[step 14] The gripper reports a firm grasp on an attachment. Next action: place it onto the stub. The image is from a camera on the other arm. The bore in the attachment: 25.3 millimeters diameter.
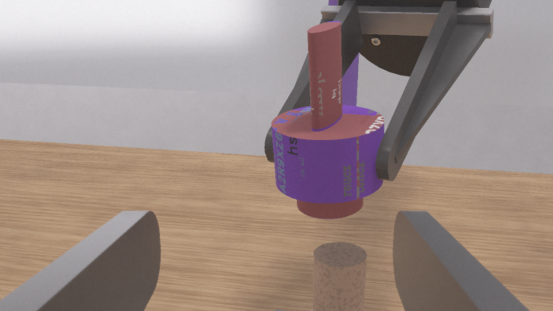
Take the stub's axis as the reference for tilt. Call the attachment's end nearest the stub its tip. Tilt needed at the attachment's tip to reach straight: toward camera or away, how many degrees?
Toward, 3.8°
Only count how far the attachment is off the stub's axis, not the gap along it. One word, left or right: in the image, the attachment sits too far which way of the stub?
left
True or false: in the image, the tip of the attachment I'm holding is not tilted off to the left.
True
